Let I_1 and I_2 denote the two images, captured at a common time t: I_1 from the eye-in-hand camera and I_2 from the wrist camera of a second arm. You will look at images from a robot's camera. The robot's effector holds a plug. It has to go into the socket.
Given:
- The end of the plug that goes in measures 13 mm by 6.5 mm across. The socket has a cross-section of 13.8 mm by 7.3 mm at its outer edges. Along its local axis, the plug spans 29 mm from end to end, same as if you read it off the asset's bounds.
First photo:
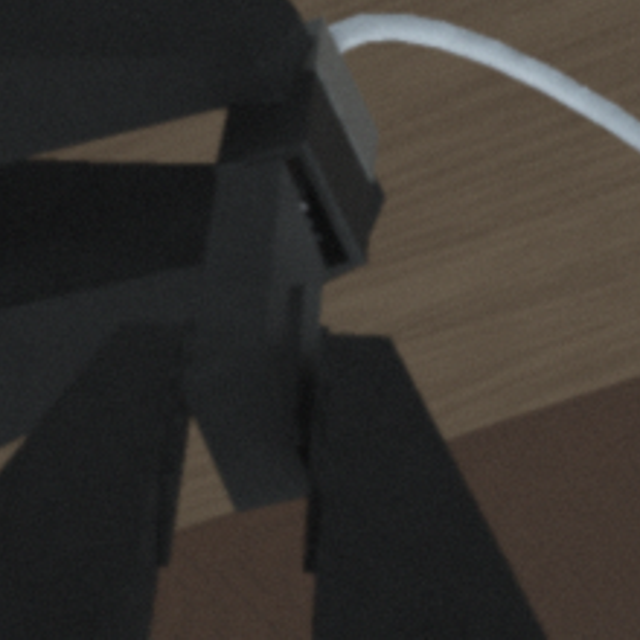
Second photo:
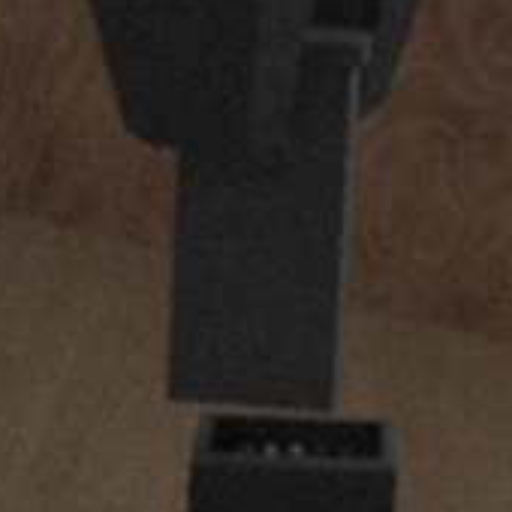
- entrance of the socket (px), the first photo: [291, 219]
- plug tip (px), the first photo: [271, 216]
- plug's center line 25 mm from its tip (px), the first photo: [252, 404]
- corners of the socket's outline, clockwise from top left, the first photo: [230, 176], [298, 155], [351, 261], [284, 280]
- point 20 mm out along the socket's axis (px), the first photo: [270, 363]
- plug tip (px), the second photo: [255, 393]
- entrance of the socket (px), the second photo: [296, 436]
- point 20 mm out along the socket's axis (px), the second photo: [309, 195]
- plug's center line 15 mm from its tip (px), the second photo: [264, 209]
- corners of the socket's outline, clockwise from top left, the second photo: [214, 414], [382, 422], [382, 459], [205, 452]
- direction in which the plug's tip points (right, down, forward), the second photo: [-0.07, 0.99, 0.13]
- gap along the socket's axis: 4 mm
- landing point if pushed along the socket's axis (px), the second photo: [253, 436]
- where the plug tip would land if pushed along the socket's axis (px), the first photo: [275, 193]
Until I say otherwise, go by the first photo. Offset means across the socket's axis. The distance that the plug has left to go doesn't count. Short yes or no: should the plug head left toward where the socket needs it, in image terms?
No
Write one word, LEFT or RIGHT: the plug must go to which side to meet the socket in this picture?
RIGHT
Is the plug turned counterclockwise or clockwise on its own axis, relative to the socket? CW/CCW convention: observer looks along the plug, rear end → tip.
clockwise
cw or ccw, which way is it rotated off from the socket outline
cw
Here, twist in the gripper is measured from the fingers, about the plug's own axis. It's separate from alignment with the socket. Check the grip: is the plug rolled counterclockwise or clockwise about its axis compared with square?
counterclockwise
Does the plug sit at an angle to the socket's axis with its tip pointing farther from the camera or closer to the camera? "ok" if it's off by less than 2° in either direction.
ok
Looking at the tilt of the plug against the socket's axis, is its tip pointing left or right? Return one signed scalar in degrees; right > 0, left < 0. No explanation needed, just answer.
-2
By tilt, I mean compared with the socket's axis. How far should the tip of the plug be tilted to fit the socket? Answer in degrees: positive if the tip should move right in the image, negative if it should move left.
+2°
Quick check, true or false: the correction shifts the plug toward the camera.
False
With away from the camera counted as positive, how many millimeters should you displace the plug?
3 mm
